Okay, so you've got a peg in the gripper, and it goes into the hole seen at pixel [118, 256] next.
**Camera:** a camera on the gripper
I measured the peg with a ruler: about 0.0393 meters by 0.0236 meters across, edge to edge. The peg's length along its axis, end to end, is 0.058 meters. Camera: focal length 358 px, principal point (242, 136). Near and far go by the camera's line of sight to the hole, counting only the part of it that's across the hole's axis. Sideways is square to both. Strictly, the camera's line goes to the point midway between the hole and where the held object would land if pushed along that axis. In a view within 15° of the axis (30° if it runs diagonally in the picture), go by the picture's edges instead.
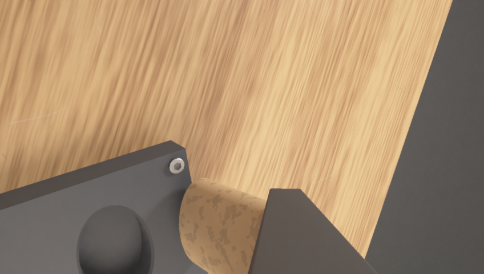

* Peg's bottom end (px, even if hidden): (201, 221)
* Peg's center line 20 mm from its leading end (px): (232, 237)
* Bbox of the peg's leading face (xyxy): [180, 179, 221, 261]
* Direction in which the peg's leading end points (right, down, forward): [-0.67, -0.14, 0.73]
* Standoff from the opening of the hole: 6.2 mm
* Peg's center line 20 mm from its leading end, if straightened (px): (227, 243)
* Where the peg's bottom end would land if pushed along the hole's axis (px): (195, 215)

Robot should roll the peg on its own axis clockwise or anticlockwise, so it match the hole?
anticlockwise

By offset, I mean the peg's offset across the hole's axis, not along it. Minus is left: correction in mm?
-33.0 mm

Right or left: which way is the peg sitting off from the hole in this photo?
right

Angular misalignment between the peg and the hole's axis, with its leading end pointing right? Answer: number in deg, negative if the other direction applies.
-8.6

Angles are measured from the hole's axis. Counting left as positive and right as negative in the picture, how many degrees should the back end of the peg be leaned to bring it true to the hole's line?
8.6°
